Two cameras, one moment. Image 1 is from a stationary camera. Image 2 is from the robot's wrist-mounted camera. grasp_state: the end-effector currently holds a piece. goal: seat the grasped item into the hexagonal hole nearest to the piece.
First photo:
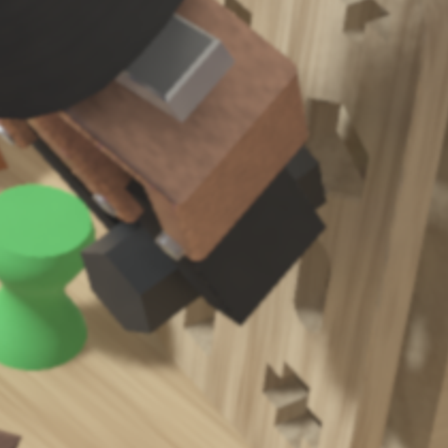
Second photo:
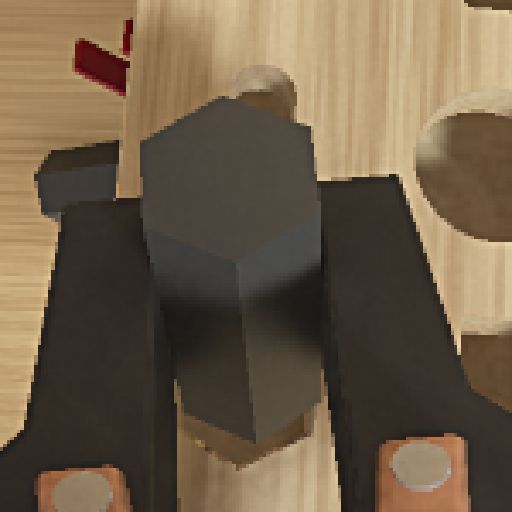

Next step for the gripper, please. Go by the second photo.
Tilt the piece's back end 6.9° to the right and 12.6° toward the bottom of the picture, pivoting on its tip. Twist it 8.0° clockwise, as seen from its back end. Then guide it straight in.
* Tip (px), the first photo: (292, 163)
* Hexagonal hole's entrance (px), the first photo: (334, 150)
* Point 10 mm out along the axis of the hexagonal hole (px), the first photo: (287, 167)
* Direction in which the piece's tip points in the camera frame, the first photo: [0.75, -0.55, 0.37]
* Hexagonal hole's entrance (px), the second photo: (242, 385)
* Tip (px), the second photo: (250, 371)
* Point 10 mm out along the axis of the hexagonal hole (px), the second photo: (248, 366)
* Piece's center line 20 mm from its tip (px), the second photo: (240, 285)
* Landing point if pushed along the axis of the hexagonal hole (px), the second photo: (245, 388)
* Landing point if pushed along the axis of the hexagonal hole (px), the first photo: (332, 147)

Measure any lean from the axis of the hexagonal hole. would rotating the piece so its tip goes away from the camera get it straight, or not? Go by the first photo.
yes

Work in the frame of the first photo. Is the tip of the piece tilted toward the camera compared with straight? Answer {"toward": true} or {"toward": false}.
{"toward": true}
